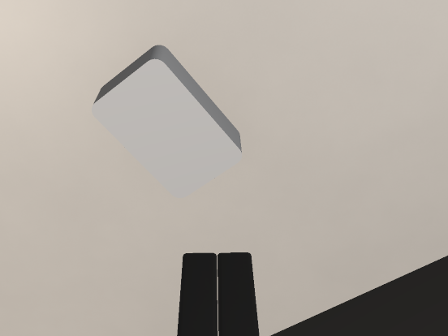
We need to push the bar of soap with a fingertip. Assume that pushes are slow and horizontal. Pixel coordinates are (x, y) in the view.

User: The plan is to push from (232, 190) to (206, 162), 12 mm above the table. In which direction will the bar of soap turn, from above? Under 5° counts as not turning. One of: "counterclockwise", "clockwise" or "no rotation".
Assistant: no rotation
